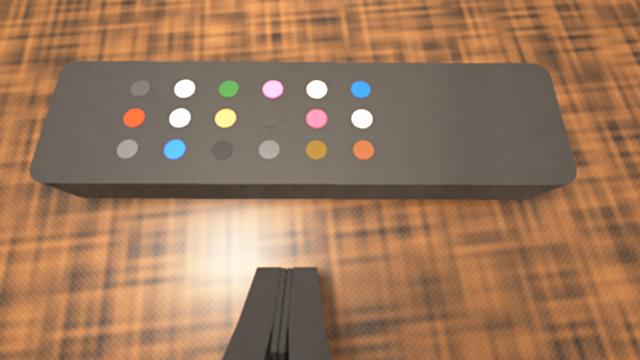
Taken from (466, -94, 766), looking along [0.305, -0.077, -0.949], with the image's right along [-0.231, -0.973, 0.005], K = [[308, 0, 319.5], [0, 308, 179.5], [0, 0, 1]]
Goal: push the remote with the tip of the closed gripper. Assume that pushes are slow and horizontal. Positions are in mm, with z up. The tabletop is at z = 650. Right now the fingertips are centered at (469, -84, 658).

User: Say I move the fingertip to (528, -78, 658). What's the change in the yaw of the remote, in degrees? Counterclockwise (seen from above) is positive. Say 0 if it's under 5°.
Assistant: -18
